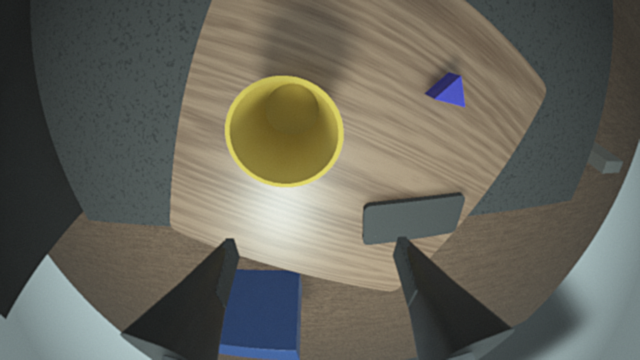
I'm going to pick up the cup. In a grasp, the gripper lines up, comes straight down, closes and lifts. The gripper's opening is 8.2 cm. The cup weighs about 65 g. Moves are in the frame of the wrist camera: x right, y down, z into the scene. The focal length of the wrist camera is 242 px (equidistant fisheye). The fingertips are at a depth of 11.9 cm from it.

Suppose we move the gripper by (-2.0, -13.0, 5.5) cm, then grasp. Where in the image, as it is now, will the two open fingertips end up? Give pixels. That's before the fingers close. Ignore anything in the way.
(241, 61) and (343, 58)

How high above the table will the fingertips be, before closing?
3.9 cm

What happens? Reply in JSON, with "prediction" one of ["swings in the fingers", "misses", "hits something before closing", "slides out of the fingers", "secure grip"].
{"prediction": "slides out of the fingers"}

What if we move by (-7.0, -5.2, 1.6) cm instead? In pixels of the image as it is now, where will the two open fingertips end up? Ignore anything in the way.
(150, 155) and (266, 150)

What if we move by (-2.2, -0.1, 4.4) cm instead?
(228, 227) and (344, 228)

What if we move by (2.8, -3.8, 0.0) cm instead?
(289, 174) and (444, 173)

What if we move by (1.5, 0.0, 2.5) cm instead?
(274, 237) and (405, 234)
